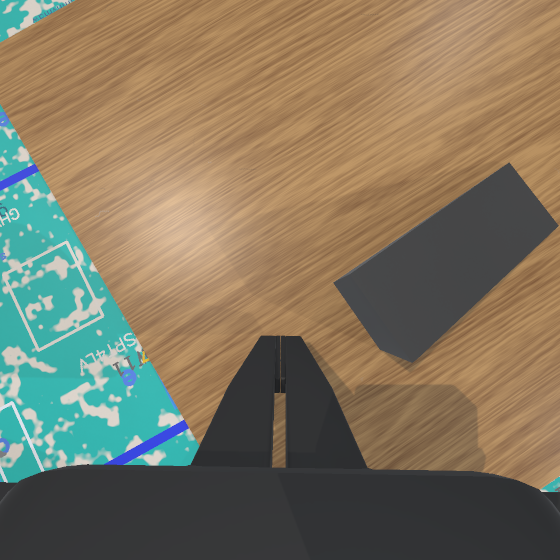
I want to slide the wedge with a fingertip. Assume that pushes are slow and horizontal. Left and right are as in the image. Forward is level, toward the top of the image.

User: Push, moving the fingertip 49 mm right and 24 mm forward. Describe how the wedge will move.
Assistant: It slides along with almost no turn.
